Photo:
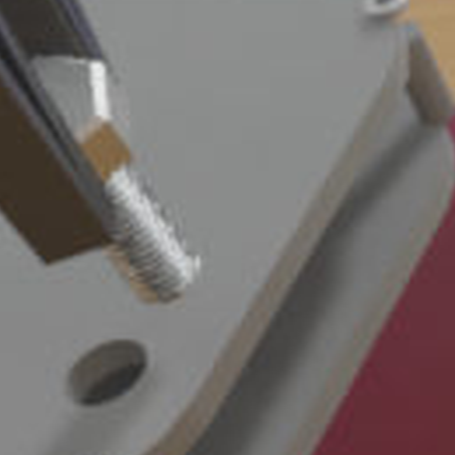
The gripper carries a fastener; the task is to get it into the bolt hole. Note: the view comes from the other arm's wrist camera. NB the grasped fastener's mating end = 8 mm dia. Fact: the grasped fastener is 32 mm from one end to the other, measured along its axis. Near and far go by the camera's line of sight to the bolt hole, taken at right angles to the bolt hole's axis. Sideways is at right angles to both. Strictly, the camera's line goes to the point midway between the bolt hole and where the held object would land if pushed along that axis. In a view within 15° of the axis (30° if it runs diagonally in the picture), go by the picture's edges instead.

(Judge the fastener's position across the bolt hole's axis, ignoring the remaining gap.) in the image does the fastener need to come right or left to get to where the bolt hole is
left
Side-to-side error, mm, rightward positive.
10.7 mm
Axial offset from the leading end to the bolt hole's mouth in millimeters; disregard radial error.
6.3 mm
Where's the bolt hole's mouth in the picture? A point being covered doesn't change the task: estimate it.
[105, 372]
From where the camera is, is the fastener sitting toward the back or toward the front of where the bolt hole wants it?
back
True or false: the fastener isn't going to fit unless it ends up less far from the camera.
True
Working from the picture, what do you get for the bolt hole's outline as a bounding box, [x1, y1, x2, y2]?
[64, 339, 147, 406]
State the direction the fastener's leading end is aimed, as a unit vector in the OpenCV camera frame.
[0.20, 0.55, 0.81]
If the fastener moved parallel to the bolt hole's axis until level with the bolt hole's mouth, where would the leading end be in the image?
[190, 315]
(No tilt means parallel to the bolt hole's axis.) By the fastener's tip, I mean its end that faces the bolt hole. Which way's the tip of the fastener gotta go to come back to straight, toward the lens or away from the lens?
Toward
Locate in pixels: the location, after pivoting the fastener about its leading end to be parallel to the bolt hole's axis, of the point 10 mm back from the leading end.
[126, 209]
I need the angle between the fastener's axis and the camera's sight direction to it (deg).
39
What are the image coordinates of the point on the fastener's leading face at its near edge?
[181, 298]
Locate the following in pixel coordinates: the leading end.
[166, 274]
